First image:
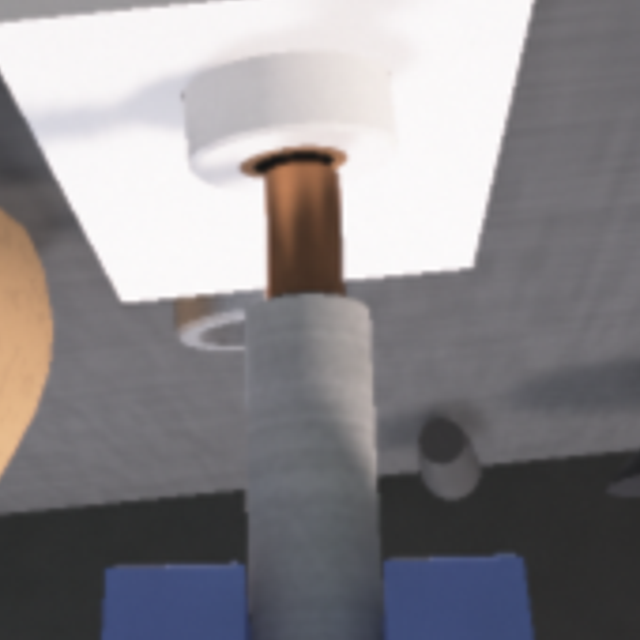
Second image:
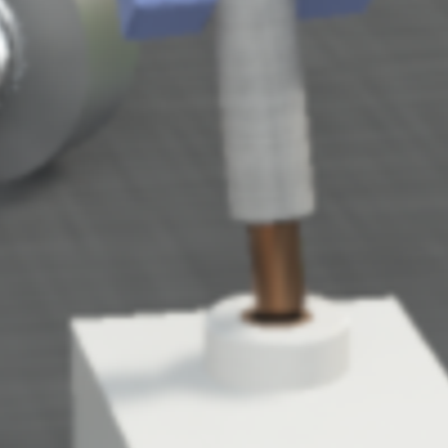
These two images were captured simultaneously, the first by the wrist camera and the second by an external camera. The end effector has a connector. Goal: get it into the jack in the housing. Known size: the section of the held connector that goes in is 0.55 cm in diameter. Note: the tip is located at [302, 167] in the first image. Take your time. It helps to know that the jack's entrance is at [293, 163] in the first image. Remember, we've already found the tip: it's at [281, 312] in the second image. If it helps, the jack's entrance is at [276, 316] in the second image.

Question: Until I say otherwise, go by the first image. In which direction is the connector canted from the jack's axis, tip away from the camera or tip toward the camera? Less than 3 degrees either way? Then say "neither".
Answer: Away

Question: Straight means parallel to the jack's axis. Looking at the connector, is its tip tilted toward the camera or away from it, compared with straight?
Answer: away

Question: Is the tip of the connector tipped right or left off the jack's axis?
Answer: Right

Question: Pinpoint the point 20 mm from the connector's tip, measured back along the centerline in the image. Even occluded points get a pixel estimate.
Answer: [310, 442]

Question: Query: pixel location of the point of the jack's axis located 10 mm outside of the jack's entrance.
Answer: [307, 300]

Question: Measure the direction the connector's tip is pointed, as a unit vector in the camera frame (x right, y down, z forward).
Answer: [-0.02, -0.93, 0.36]

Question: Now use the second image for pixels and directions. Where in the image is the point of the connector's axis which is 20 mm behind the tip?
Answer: [264, 126]

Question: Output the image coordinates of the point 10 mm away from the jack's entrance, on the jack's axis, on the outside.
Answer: [275, 225]

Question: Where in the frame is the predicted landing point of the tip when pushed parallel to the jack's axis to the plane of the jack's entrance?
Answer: [281, 316]

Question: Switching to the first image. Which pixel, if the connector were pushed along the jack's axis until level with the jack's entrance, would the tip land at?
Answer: [301, 162]

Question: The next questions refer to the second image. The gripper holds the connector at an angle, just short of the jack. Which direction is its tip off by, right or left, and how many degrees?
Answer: Right, 5 degrees
